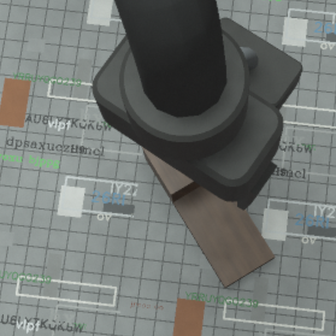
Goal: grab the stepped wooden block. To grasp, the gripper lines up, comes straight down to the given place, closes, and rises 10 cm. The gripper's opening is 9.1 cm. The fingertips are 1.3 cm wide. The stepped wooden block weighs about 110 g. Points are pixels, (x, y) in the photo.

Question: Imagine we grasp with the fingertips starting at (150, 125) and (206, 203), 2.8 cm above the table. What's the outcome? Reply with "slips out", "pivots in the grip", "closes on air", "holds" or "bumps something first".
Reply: holds
